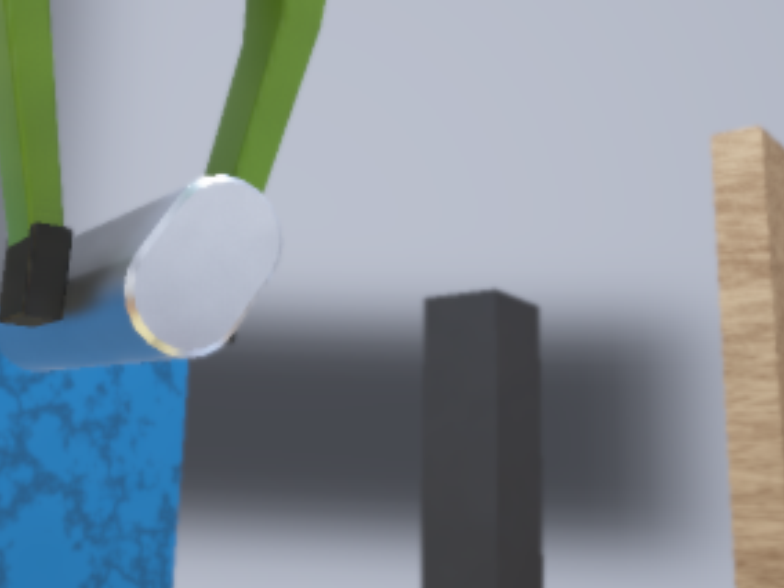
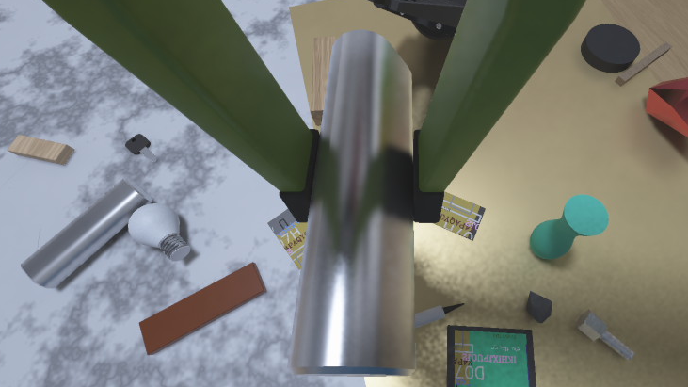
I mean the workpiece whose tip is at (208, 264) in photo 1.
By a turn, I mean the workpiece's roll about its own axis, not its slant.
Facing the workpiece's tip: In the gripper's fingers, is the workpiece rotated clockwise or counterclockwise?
clockwise
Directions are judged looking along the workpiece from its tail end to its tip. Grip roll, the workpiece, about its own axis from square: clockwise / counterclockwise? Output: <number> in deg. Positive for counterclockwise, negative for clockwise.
31
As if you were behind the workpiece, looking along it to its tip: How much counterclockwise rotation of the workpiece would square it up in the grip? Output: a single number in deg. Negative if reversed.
-31
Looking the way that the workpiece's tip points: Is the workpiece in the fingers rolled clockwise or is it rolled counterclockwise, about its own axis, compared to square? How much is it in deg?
31° counterclockwise
